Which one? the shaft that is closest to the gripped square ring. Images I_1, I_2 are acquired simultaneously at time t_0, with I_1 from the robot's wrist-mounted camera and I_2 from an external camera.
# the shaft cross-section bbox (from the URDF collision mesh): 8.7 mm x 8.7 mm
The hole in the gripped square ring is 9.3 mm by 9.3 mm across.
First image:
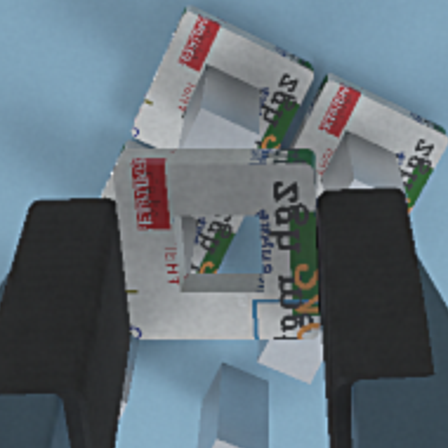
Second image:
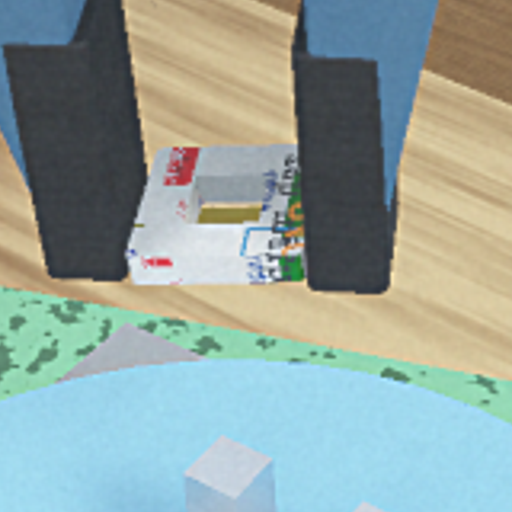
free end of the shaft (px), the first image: (217, 148)
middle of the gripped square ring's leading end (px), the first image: (224, 236)
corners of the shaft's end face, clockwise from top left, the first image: (200, 107), (259, 134), (232, 188), (175, 162)
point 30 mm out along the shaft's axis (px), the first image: (208, 229)
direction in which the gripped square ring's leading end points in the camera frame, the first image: [0.01, -0.50, 0.86]
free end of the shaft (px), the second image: (228, 466)
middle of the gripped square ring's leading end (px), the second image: (232, 227)
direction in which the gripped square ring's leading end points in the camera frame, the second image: [0.08, 0.78, 0.62]
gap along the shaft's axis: 39 mm
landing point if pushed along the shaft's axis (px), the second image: (248, 453)
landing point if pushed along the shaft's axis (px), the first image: (233, 129)

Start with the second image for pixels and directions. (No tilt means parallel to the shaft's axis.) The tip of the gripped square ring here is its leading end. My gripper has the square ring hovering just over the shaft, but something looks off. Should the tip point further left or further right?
Further left.

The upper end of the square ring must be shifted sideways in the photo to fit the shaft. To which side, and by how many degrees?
Right, 5.6°

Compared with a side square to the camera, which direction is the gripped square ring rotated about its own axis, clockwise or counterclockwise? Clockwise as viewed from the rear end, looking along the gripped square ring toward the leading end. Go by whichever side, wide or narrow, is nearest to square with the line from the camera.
clockwise

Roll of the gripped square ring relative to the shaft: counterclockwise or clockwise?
counterclockwise

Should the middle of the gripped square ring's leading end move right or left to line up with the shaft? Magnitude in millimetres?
left, 3 mm

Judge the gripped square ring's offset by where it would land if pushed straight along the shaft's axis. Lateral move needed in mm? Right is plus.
-3 mm

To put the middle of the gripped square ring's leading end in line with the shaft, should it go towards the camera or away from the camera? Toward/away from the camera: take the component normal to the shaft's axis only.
towards

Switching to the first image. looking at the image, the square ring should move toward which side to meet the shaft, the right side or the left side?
the left side

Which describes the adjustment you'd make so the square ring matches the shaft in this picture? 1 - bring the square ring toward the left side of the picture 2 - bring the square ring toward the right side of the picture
1
